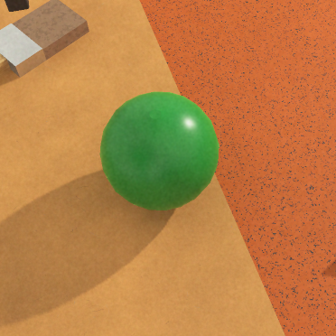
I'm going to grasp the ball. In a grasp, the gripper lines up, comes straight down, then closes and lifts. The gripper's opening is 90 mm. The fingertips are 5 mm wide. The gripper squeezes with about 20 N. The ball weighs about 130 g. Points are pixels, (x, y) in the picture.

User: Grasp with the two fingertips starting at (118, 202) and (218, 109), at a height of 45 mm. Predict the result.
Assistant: It's held firmly, and lifts cleanly.
